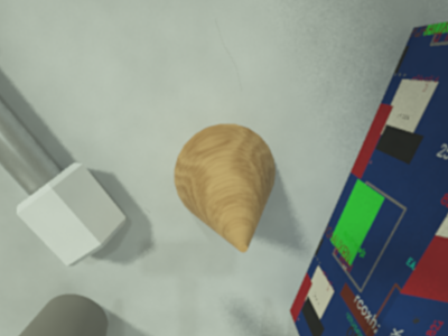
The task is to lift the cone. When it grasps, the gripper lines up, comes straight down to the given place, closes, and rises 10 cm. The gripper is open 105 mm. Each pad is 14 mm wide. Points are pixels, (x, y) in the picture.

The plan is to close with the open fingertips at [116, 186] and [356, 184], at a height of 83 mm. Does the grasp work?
No.
